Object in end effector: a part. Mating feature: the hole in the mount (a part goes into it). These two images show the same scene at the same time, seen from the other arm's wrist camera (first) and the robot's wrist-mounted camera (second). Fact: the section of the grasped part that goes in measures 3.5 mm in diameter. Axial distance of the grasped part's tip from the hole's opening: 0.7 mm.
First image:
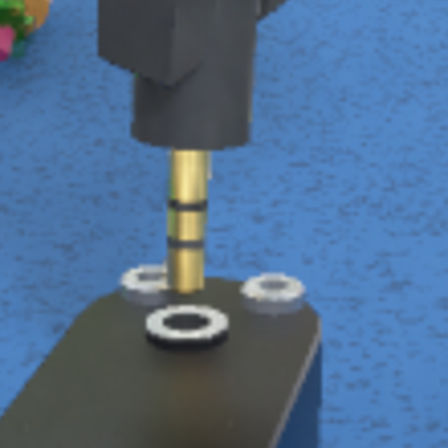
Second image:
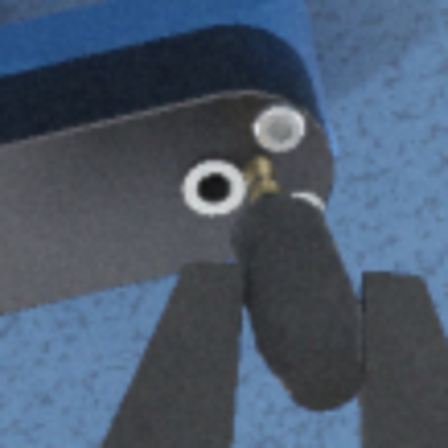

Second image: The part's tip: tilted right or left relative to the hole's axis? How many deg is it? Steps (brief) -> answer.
Tip at (257, 169)
30 mm back along its center line: (310, 333)
If it were straight, that would be at (284, 330)
The difference has a component of 26.5 px right
At about 10.91 px/mm, that's 26.5 / 10.91 = 2.4 mm
Its rear end leans asin(2.4 / 30) = 5° that way, so its tip points left
Answer: left, 5 degrees
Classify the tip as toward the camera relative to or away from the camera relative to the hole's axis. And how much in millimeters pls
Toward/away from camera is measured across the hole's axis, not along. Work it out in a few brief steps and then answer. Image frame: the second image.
The second image: tip at (257, 169), hole at (214, 188)
The first image: tip at (184, 290), hole at (186, 322)
Let g be the gap along the axis, d the offset away from the second image's camera, and s the offset to the right in the second image
s ≈ 5.3 mm
In the second image it looks -1.7 mm out along the axis: 0.51 g + 0.86 d - 0.03 s = -1.7
In the first image it looks 2.9 mm out along the axis: 0.92 g - 0.14 d + 0.36 s = 2.9
Solving: g = 0.7 mm, d = -2.2 mm
Answer: toward, 2.2 mm
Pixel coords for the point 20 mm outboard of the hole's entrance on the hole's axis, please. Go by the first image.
(183, 97)
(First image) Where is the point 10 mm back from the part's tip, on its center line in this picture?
(188, 181)
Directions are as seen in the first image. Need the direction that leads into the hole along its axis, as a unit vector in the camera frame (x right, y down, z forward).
[0.02, 0.90, 0.44]
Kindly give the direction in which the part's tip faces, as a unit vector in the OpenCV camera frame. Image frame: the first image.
[-0.04, 0.93, 0.37]
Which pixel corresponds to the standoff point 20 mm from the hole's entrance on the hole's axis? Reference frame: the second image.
(223, 289)
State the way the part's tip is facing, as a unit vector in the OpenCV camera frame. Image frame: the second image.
[-0.20, -0.44, 0.87]
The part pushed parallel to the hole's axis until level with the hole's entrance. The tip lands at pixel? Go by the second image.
(257, 166)
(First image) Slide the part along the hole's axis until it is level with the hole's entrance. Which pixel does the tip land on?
(184, 297)
